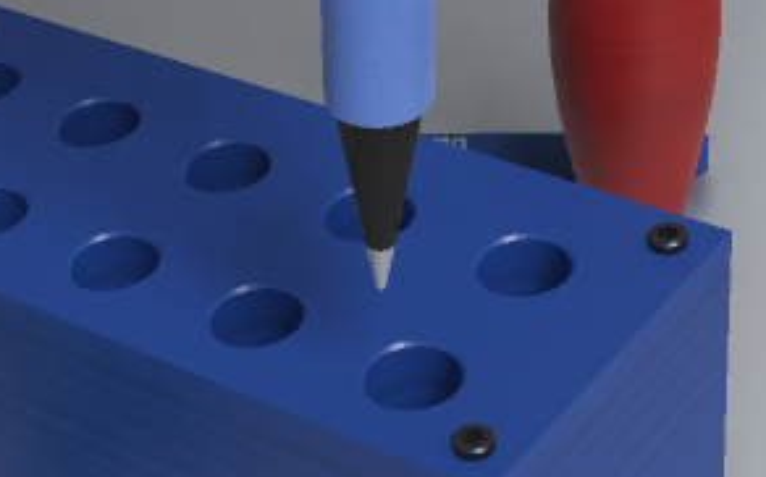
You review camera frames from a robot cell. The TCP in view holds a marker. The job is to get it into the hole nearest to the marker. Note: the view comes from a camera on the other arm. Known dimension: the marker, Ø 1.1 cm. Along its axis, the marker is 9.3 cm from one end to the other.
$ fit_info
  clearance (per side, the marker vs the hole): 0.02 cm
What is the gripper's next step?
Tilt the marker's rear end 5° to the left, pivoting on its lower end. Move the marker 2.4 mm to the right and 2.3 mm away from the viewer. Then guide it straight in.
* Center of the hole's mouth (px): (412, 374)
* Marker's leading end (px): (380, 286)
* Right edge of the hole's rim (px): (462, 368)
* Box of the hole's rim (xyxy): [363, 343, 462, 407]
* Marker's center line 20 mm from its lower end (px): (378, 130)
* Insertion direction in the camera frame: [0.14, 0.69, 0.71]
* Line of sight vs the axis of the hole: 50°
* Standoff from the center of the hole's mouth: 14.9 mm
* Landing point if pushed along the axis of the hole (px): (393, 390)
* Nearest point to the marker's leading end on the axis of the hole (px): (400, 270)
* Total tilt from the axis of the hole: 5°
